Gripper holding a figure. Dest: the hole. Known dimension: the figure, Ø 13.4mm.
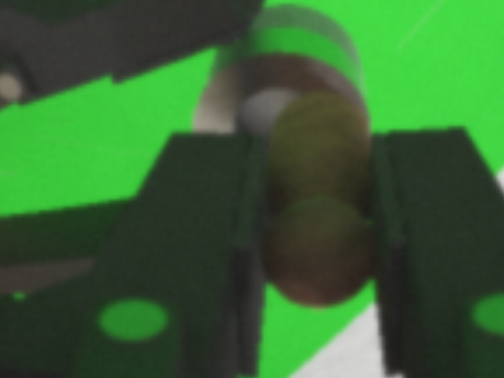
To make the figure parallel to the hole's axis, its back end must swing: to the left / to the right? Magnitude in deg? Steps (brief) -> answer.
Leading end at x=320, y=134
30 mm back along its center line: x=319, y=251
If it were straight, that would be at x=322, y=251
The difference has a component of 3.0 px to the left
At about 9.83 px/mm, that's 3.0 / 9.83 = 0.3 mm
Its back end leans asin(0.3 / 30) = 1° that way, so its leading end points to the right
Answer: 1 degree right

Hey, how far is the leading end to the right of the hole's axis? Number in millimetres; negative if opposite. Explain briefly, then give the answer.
Leading end at x=320, y=134, hole at x=281, y=133
Gap along the axis ≈ 0.2 mm
Pushed straight in, it lands at x=320, y=134
Its miss has a component of 38.5 px to the right
Scale that way ≈ 7.34 px/mm
Offset = 38.5 / 7.34 = 5.2 mm
Answer: 5.2
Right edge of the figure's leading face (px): x=365, y=135
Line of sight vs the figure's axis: 25 degrees
